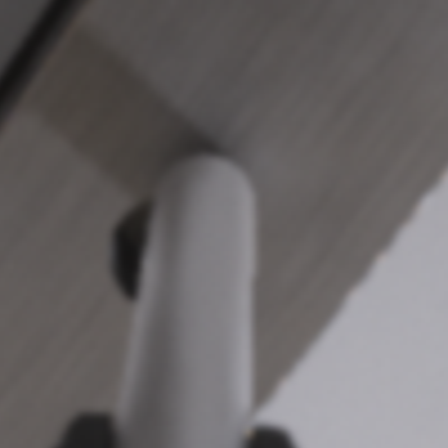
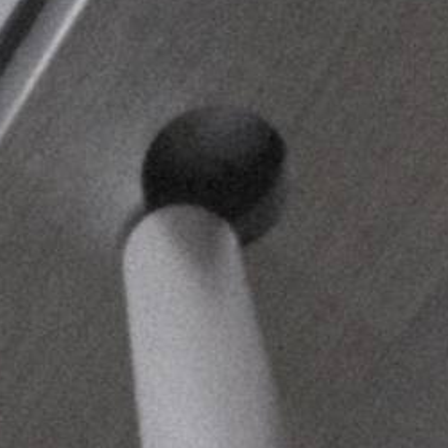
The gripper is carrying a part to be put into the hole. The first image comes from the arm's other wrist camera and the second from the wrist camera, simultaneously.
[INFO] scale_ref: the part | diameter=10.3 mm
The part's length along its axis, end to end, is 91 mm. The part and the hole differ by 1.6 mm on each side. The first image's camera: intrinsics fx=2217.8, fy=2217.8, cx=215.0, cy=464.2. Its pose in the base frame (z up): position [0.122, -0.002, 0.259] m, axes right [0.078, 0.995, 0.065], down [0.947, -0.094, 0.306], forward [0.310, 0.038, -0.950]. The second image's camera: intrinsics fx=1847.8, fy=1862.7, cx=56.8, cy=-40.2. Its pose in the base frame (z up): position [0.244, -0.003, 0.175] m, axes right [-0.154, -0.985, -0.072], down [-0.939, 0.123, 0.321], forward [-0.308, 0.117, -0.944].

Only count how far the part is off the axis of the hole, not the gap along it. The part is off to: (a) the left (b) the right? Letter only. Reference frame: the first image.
b
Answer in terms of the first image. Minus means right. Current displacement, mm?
-3.0 mm
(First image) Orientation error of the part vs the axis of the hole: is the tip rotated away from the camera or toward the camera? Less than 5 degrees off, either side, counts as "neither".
neither
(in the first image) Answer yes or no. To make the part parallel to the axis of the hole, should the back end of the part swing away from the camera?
Yes
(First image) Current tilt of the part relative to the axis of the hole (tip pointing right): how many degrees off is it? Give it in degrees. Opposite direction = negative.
0
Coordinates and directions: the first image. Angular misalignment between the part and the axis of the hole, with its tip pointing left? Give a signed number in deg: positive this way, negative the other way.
0
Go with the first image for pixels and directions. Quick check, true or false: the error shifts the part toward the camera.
True
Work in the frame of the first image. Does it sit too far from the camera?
No.
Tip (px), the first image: [204, 203]
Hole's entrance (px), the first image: [171, 256]
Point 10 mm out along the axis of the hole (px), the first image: [167, 288]
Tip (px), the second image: [182, 260]
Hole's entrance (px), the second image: [217, 179]
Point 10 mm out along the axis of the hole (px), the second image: [227, 218]
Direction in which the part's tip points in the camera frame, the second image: [-0.01, -0.25, 0.97]
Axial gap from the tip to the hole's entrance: 1.9 mm
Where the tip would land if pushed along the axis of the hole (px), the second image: [180, 252]
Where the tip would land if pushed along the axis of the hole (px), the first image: [204, 197]
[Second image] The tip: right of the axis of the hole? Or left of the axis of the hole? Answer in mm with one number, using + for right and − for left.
-4.5
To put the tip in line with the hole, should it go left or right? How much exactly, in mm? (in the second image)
Right, 4.5 mm
